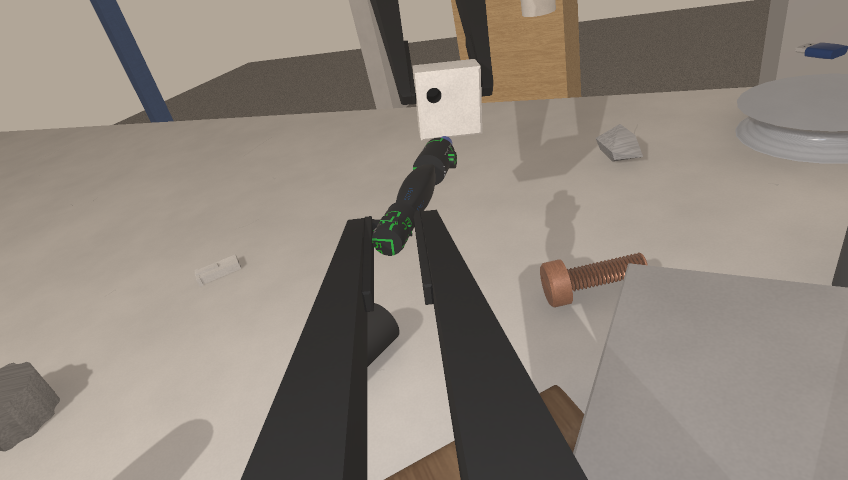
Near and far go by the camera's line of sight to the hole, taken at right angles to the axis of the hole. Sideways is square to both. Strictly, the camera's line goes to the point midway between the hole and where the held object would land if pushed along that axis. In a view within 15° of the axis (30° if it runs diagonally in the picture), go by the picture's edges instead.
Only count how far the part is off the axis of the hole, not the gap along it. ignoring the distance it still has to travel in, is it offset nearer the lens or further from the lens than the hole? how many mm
further from the lens, 11.0 mm
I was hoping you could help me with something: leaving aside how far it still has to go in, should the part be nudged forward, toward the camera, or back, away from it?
forward
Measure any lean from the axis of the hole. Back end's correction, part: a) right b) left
a
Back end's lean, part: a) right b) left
b
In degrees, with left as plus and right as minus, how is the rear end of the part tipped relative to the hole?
+19°
